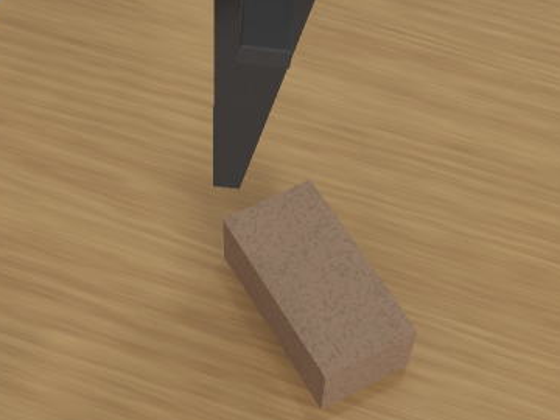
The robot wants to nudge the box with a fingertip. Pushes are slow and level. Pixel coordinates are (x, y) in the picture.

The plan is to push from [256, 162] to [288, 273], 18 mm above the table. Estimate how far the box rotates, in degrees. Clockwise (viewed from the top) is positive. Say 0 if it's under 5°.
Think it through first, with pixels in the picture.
In the picture, it goes mostly down.
The center of mass is at [315, 291]. Projected to the push's height, it's at [316, 285].
The push's line passes left of the center of mass.
Pushing down, left of the center of mass, turns it counterclockwise.
Answer: -9
